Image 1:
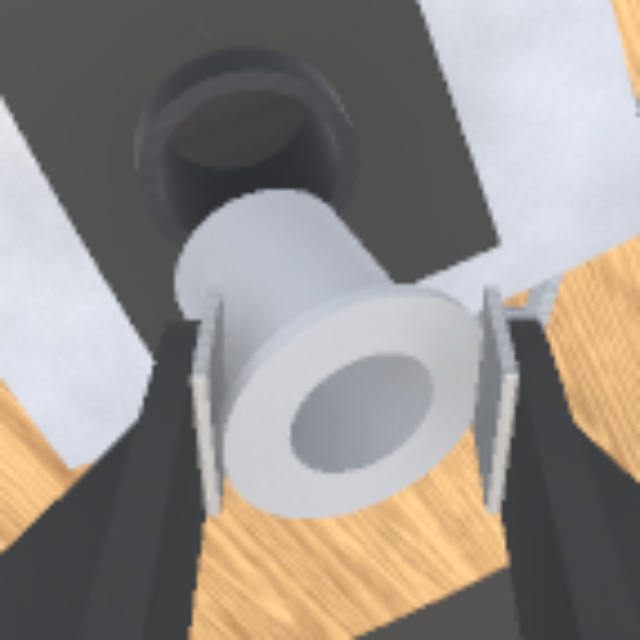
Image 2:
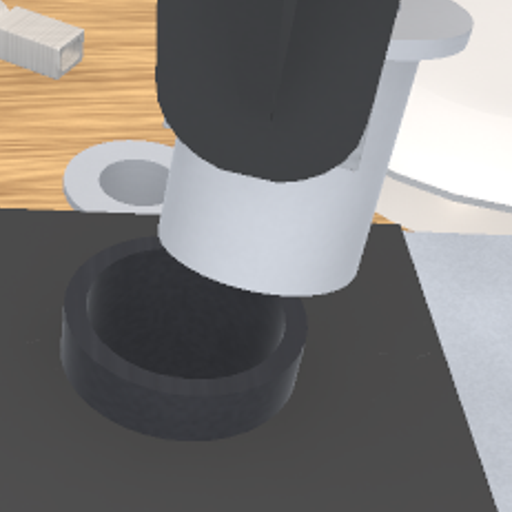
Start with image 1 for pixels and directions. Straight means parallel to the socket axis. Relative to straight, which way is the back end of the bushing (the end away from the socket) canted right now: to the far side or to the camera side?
Far side
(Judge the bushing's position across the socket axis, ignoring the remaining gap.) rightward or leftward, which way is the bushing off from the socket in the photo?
leftward
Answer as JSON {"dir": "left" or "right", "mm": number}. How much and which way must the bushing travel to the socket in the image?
{"dir": "right", "mm": 1.6}
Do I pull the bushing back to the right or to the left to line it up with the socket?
right
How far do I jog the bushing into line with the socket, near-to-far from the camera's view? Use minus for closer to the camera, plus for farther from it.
-7.1 mm
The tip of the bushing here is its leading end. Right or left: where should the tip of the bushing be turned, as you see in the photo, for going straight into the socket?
right
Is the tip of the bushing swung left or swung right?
It's swung left.
